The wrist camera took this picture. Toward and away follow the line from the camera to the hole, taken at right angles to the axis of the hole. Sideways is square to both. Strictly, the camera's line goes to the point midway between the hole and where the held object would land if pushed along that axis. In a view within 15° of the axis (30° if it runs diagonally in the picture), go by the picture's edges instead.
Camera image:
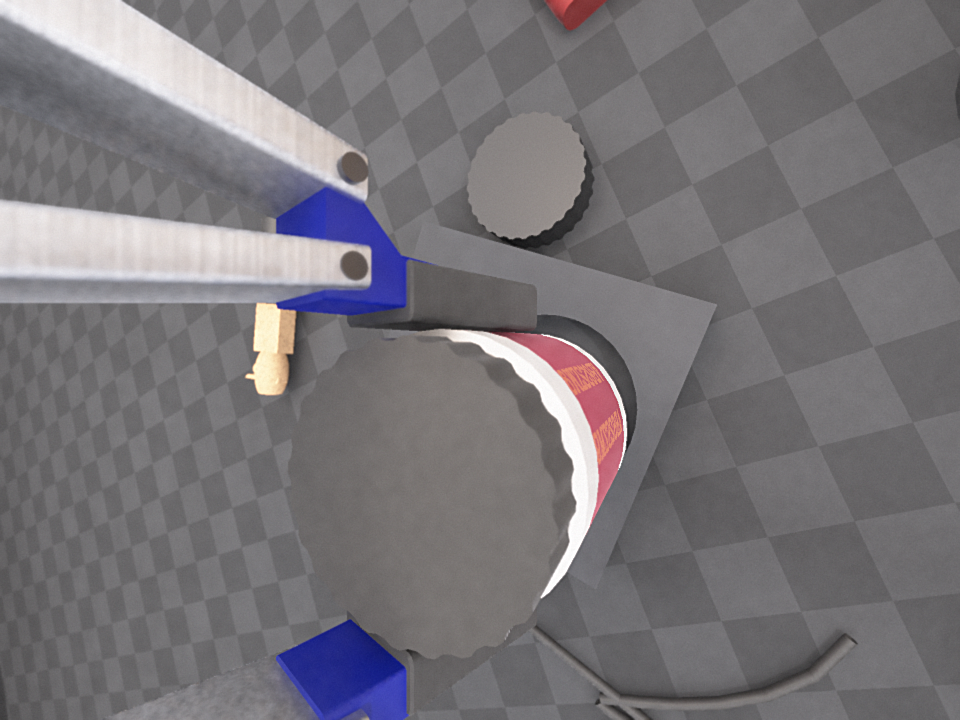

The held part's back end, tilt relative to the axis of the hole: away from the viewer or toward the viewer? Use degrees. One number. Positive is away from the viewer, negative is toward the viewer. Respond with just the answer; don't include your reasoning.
1
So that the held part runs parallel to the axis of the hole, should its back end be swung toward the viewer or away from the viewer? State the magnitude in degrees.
Toward, 1 degree
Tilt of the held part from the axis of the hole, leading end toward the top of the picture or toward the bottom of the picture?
Up
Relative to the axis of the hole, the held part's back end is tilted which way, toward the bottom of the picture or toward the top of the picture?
Down
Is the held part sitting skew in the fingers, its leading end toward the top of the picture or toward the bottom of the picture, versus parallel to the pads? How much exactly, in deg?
Up, 2 degrees
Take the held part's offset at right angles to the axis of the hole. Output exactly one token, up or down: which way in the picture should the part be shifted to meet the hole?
up
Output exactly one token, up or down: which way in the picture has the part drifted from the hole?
down
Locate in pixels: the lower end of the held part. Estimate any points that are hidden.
[533, 423]
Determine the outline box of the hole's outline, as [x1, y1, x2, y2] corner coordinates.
[462, 314, 637, 494]
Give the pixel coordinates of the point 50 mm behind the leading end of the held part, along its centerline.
[463, 462]
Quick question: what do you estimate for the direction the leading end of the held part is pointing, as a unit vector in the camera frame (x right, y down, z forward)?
[0.43, -0.04, 0.90]
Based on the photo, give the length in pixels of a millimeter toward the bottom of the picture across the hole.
2.8
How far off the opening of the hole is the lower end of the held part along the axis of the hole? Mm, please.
12.6 mm
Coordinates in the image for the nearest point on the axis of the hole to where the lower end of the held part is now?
[530, 407]
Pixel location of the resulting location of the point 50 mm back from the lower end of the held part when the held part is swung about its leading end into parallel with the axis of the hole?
[463, 453]
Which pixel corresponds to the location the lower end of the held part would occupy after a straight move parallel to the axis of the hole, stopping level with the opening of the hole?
[544, 418]
